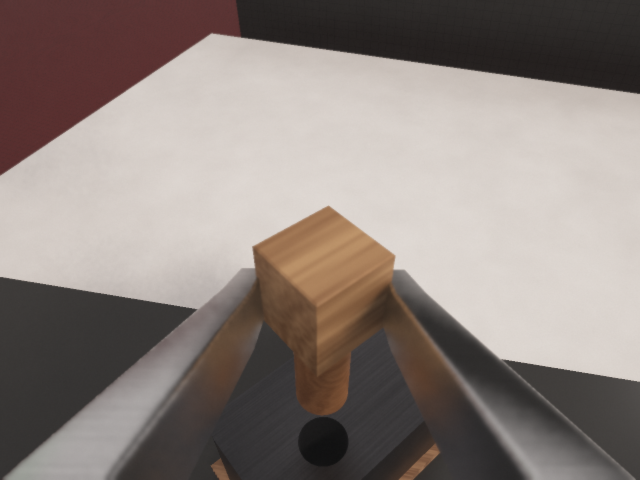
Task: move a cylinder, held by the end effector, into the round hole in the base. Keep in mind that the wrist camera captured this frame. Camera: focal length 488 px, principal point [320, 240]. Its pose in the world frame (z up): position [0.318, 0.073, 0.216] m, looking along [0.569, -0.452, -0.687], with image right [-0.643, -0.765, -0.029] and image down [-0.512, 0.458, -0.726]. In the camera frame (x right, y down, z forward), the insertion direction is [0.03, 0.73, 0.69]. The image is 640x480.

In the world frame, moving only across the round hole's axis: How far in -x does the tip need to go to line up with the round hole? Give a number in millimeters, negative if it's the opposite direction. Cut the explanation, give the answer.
3.9
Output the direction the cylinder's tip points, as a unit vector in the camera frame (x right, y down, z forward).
[0.00, 0.73, 0.69]
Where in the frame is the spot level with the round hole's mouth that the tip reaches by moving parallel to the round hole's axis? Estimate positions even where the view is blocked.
[323, 426]
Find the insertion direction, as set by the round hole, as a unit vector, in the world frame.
[0.00, 0.00, -1.00]
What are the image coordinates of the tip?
[321, 393]
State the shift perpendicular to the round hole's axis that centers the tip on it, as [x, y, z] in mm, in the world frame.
[-3.9, 3.5, 0.0]
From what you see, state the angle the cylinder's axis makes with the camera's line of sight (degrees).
29 degrees
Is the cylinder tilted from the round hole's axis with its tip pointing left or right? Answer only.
left
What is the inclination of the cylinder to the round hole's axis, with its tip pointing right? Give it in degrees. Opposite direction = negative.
-2
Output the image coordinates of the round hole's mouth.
[323, 440]
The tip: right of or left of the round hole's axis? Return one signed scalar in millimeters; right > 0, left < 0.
0.4
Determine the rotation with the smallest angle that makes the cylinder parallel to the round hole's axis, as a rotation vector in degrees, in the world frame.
[-1, 1, 0]
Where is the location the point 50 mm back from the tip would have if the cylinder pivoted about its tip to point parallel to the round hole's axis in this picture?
[316, 295]
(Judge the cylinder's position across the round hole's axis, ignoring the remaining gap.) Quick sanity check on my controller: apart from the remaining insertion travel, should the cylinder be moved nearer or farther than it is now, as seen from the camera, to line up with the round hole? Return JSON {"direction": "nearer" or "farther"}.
{"direction": "nearer"}
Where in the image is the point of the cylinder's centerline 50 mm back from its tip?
[322, 296]
